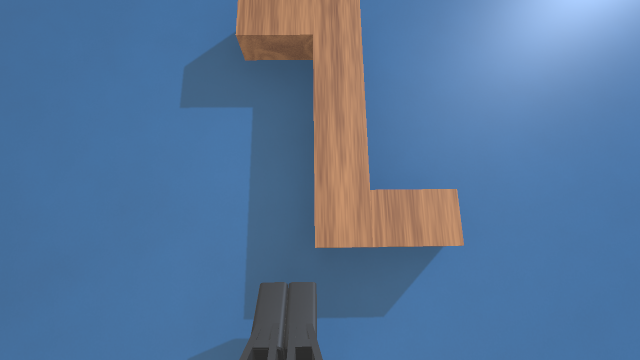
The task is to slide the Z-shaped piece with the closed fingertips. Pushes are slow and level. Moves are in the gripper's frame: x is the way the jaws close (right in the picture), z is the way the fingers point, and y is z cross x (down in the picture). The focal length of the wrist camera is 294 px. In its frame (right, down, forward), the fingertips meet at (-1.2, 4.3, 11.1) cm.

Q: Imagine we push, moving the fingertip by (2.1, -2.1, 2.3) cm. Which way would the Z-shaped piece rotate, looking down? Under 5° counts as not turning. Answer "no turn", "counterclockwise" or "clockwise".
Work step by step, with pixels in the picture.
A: The push goes from (289, 295) to (343, 211).
In the picture, it goes mostly up.
The center of mass is at (338, 116). Projected to the push's height, it's at (338, 111).
The push's line passes right of the center of mass.
Pushing up, right of the center of mass, turns it counterclockwise.
Answer: counterclockwise
